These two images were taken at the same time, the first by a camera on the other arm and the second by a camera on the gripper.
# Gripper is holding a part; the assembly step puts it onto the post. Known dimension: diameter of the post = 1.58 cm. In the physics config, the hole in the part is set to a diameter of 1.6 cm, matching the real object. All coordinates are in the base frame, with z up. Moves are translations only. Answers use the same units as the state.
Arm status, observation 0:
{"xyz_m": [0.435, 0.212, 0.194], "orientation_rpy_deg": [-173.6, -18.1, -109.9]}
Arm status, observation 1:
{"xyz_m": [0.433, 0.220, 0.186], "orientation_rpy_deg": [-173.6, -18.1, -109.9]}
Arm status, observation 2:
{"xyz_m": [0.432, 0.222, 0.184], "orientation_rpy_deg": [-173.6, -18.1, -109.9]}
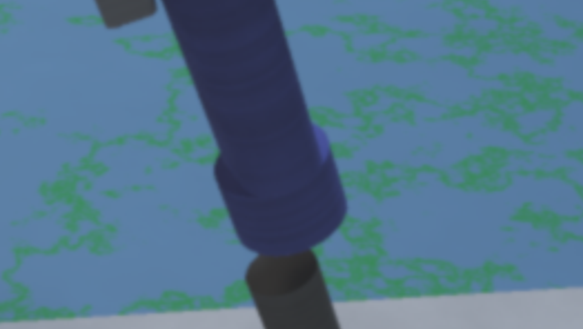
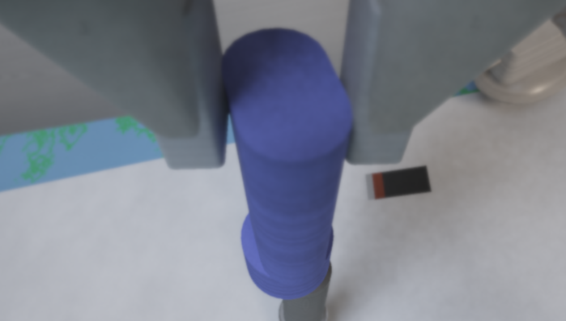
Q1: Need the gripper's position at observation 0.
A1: [0.435, 0.212, 0.194]
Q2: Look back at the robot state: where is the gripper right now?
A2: [0.432, 0.222, 0.184]
